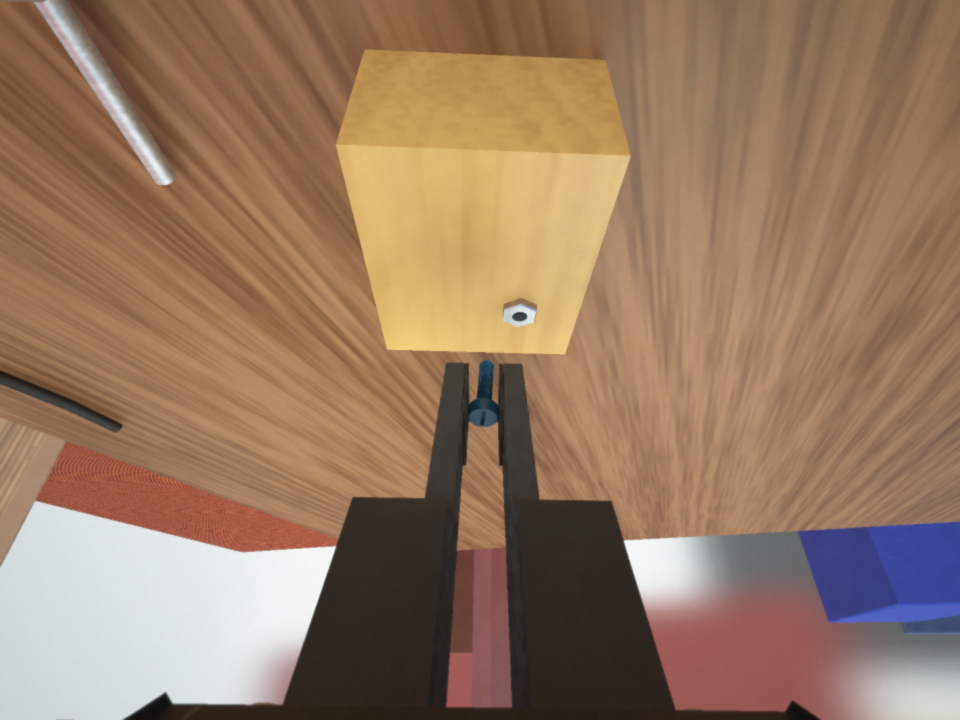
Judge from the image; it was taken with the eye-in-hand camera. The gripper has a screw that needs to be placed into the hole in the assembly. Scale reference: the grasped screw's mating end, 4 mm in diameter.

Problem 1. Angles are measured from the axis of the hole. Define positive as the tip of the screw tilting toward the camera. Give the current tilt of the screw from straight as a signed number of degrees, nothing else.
-15
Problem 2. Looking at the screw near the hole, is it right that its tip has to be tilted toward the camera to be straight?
Yes
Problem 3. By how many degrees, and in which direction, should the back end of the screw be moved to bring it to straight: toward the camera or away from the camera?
15°, away from the camera
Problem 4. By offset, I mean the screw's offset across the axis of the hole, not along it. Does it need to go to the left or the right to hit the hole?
right
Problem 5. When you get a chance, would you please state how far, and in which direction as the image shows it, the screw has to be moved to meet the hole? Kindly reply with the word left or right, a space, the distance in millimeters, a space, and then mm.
right 9.4 mm
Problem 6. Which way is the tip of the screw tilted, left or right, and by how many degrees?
Right, 2 degrees
